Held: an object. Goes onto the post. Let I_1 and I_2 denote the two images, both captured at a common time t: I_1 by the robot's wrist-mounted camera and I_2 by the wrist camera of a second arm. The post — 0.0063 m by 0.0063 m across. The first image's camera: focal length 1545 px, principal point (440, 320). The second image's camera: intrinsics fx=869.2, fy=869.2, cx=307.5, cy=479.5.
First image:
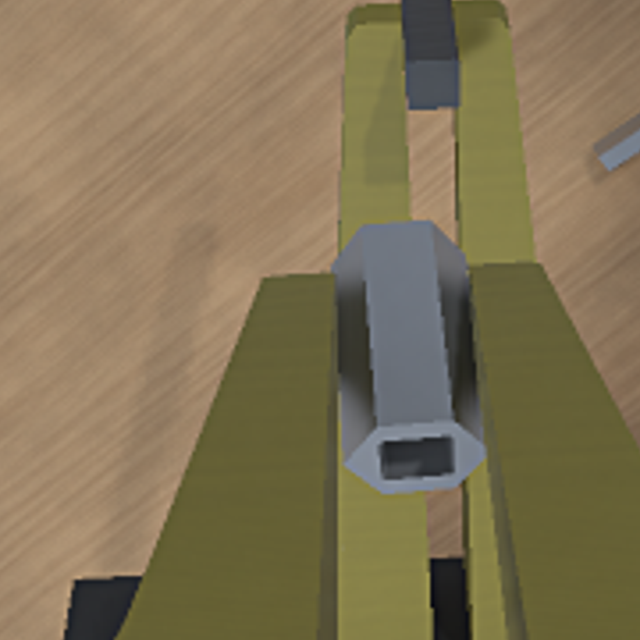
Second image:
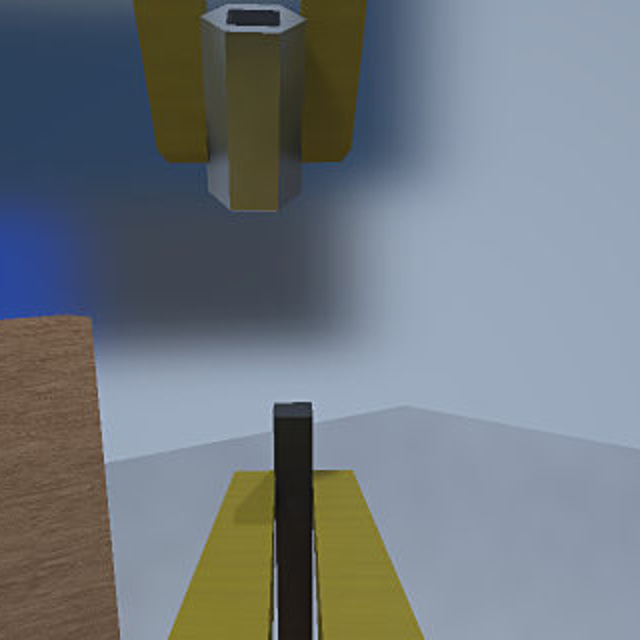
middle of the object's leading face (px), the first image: (398, 258)
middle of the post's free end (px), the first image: (433, 85)
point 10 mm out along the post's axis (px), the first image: (437, 127)
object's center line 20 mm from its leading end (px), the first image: (414, 428)
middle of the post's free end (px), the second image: (292, 409)
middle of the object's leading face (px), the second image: (254, 193)
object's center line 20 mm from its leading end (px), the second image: (253, 45)
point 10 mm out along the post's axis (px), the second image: (292, 350)
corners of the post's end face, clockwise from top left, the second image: (273, 402), (311, 402), (312, 416), (273, 417)
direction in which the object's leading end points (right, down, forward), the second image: [-0.04, 0.73, 0.69]
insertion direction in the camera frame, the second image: [0.00, 0.90, 0.44]
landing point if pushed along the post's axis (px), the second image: (261, 412)
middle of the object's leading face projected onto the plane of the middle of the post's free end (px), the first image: (389, 96)

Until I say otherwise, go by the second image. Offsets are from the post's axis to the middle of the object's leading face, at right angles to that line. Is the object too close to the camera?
Yes.

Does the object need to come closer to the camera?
No.

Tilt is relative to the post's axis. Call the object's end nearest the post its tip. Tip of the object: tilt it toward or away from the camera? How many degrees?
Toward, 17°

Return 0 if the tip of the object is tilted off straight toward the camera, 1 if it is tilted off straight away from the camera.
1

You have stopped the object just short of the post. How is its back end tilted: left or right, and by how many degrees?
Right, 2°

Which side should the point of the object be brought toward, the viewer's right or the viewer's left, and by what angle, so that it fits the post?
The viewer's right, 2°
